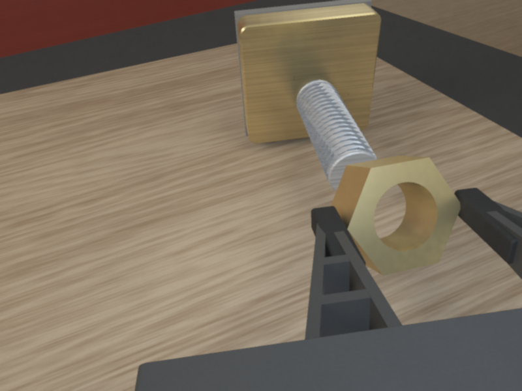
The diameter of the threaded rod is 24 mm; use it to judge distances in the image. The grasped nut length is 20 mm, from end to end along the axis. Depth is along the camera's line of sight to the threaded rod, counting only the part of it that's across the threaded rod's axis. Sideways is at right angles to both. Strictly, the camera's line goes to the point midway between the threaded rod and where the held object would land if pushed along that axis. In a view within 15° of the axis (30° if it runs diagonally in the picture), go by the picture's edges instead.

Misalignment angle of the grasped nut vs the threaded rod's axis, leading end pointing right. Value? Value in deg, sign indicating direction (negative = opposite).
-20
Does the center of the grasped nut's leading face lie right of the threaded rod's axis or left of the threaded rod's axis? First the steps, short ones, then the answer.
Leading end at (377, 208), threaded rod at (354, 174)
Gap along the axis ≈ 23.3 mm
Pushed straight on, it lands at (359, 173)
Its miss has a component of 5.0 px right
Scale that way ≈ 2.35 px/mm
Offset = 5.0 / 2.35 = 2.1 mm
Answer: right
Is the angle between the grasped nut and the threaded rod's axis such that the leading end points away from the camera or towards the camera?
away
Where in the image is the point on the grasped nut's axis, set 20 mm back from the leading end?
(405, 216)
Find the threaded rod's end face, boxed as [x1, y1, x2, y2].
[330, 153, 378, 193]
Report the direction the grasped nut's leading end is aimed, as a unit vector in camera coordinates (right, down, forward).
[-0.21, -0.12, 0.97]
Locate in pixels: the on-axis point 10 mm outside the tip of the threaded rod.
(361, 188)
